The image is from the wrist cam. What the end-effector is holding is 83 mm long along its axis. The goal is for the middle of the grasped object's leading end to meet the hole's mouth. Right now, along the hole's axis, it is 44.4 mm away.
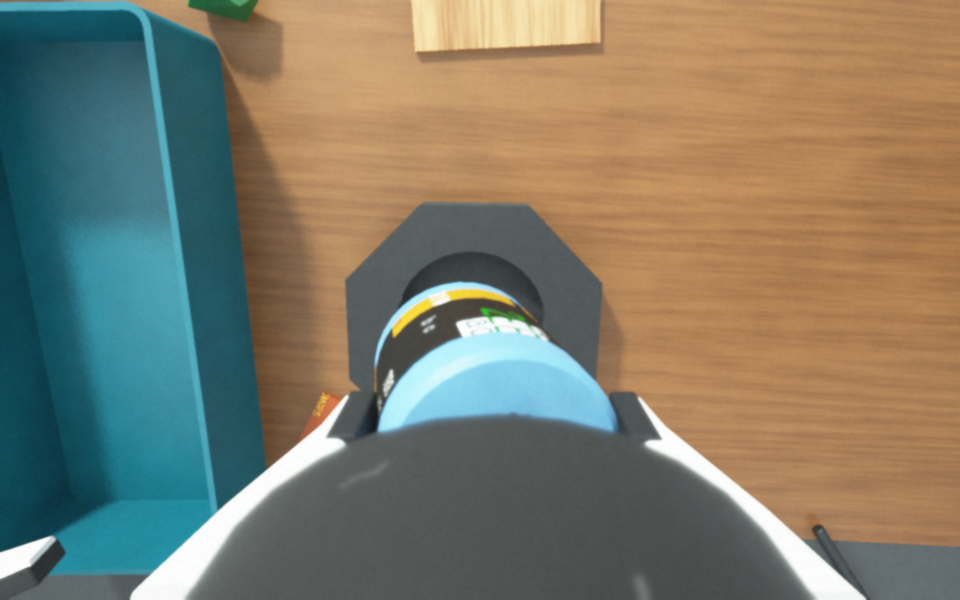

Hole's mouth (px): [471, 325]
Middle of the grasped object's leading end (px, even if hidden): [460, 362]
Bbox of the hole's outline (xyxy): [396, 251, 546, 395]
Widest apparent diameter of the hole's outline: 150 px
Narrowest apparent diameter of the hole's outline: 143 px
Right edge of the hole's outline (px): [545, 330]
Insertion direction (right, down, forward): [0.00, -0.24, 0.97]
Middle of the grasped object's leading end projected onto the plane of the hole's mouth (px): [463, 326]

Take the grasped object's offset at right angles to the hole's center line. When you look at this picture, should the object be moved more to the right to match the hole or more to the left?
right
